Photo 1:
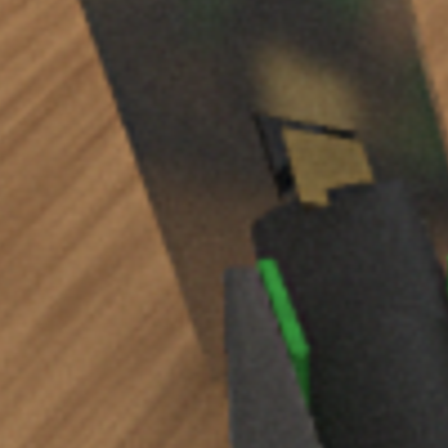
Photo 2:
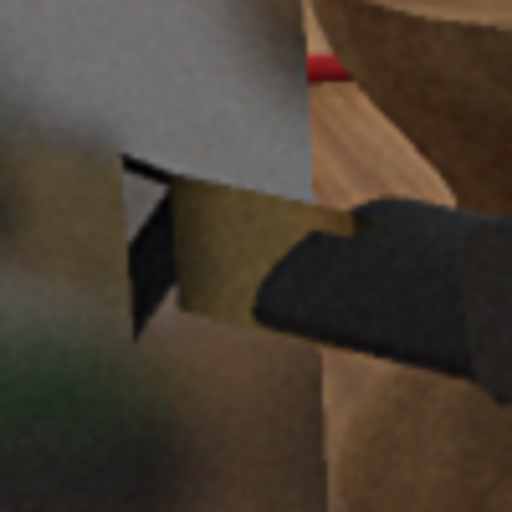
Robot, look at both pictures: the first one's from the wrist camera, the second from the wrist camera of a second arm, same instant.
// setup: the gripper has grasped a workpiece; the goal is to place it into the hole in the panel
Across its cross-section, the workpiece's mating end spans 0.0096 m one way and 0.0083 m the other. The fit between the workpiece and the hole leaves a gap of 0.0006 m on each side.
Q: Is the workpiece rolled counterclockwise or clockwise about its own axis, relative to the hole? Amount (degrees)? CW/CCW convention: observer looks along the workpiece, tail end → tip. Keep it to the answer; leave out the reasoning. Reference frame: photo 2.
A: 0 degrees

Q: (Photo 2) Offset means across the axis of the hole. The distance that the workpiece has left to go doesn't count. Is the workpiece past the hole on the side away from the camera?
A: Yes

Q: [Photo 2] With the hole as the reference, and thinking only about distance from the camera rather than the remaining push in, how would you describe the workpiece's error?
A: Further from the camera than the target

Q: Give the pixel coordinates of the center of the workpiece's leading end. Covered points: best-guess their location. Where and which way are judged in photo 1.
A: [314, 153]

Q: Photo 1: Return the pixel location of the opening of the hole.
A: [297, 149]

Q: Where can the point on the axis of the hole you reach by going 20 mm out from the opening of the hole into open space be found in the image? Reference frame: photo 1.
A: [324, 253]

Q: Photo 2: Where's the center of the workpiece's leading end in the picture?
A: [199, 228]

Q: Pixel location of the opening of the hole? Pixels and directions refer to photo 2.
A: [164, 231]

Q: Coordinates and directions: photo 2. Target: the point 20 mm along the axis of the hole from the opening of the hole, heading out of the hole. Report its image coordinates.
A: [416, 287]

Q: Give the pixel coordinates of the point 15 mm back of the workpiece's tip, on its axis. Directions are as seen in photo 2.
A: [385, 271]

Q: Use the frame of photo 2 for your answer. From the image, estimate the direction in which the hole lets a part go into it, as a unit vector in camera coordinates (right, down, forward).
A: [-0.80, -0.08, 0.59]

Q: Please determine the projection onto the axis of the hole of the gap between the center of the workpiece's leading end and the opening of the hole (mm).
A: 1.4 mm

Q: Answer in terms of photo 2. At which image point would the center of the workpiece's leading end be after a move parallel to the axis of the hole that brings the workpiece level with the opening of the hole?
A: [182, 224]

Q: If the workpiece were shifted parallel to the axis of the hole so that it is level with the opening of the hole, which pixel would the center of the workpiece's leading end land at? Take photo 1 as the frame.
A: [313, 146]

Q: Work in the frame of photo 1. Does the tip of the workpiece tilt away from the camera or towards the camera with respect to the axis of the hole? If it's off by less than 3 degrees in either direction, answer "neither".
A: neither
